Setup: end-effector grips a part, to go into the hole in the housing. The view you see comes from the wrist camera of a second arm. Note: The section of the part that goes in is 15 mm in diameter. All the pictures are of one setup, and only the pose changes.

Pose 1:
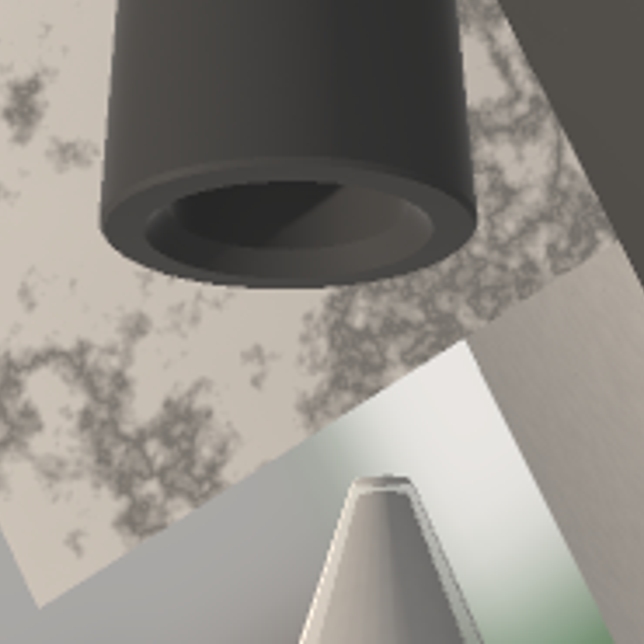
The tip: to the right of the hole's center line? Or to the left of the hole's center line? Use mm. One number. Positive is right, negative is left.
5.8
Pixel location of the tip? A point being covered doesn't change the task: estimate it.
(382, 481)

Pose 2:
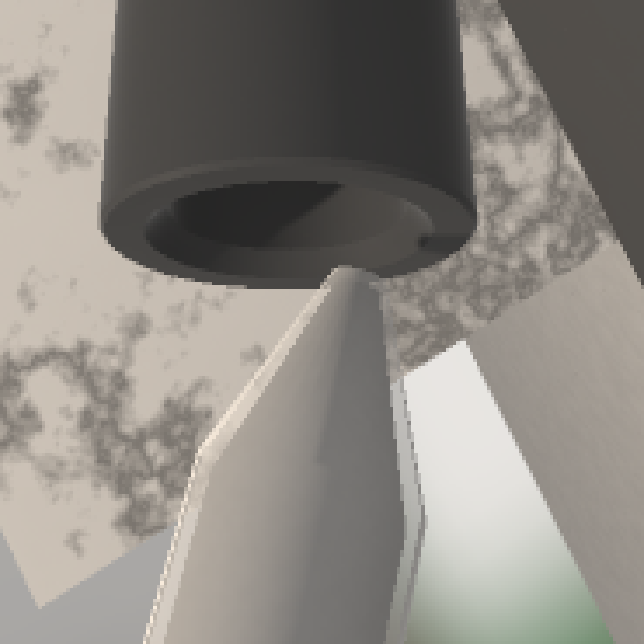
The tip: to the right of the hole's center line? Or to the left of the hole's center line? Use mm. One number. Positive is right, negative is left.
5.0
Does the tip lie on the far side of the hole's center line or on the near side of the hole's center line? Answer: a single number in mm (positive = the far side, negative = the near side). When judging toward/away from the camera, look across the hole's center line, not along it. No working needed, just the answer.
0.7
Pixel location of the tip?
(360, 277)

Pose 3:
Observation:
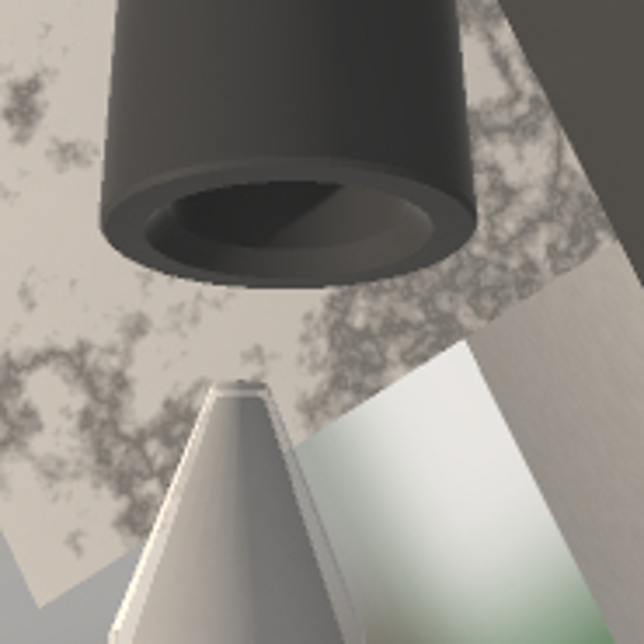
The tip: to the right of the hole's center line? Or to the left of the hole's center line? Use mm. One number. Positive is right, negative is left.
-3.3
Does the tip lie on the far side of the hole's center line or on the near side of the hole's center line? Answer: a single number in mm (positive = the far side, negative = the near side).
-0.5
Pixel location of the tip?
(240, 386)

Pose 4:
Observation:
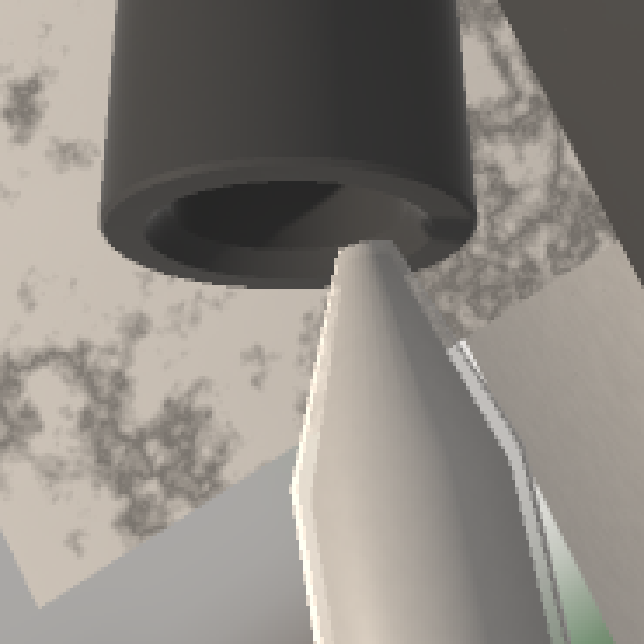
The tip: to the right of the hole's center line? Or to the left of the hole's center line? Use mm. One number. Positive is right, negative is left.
5.3
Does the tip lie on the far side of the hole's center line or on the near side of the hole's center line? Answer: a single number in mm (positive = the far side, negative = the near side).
-2.5
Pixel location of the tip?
(365, 246)

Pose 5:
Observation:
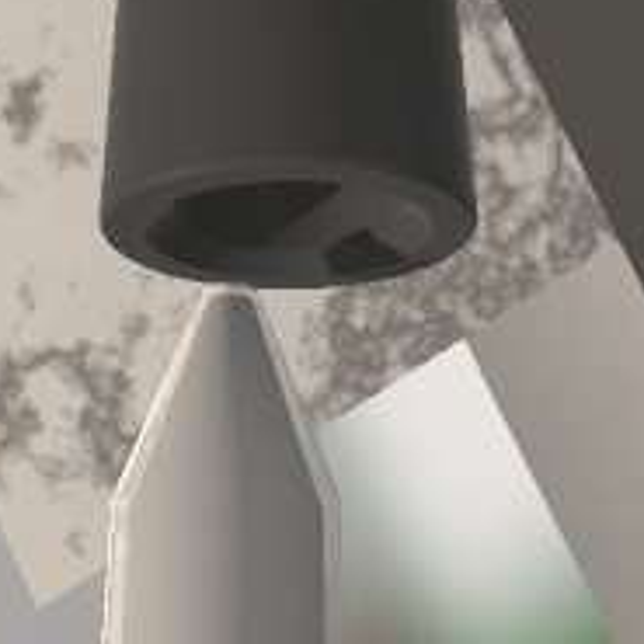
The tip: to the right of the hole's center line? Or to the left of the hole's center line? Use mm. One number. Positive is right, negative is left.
-4.1
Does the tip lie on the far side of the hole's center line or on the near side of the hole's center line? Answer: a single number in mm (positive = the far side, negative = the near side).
5.0
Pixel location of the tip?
(230, 289)

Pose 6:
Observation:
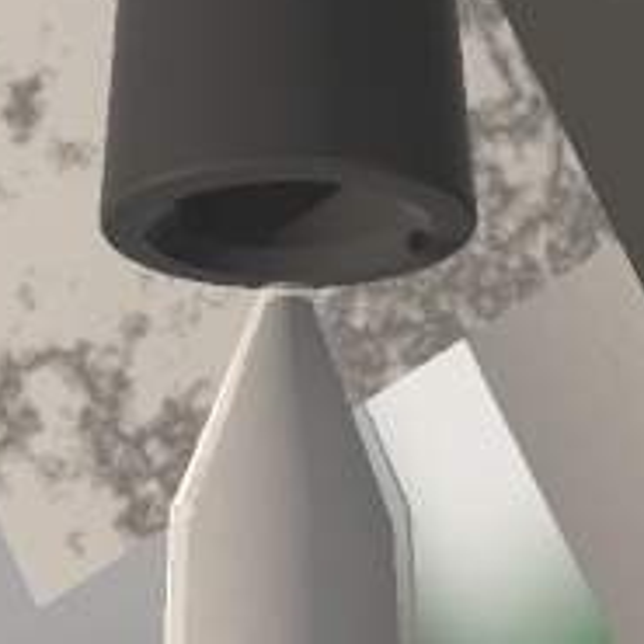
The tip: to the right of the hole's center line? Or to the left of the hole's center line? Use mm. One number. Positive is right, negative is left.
0.0
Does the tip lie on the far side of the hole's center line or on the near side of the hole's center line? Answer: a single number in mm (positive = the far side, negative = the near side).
0.0
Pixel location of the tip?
(289, 290)

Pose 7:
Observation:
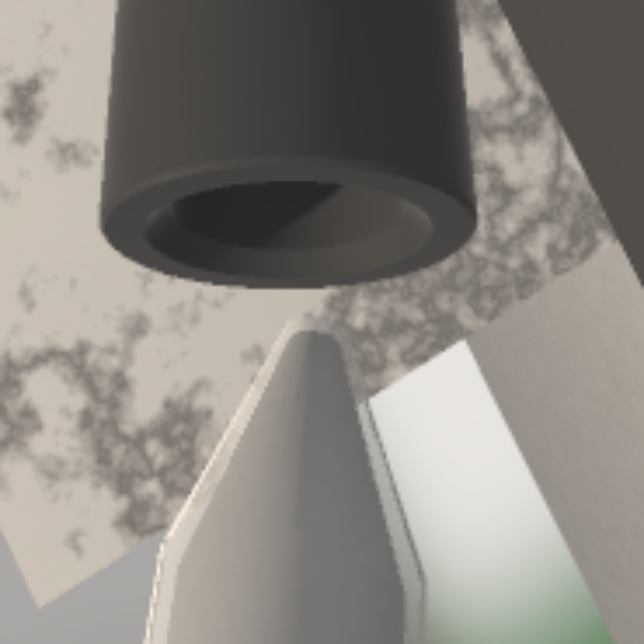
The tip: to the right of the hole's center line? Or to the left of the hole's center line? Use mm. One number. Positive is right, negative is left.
1.8
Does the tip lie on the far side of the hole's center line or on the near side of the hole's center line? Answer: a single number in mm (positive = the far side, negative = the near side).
-5.7
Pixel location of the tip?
(316, 329)

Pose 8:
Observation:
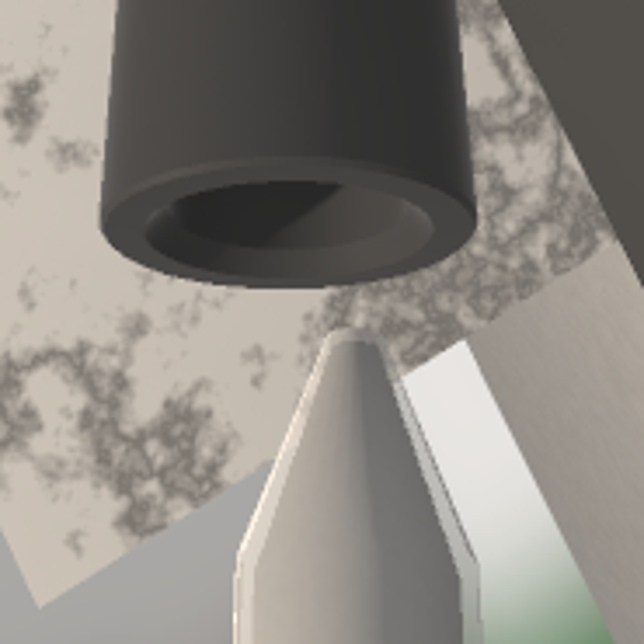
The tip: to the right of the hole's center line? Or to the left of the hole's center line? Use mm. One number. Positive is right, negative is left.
4.5
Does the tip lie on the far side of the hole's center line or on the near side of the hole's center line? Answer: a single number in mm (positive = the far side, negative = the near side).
2.1
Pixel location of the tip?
(355, 335)
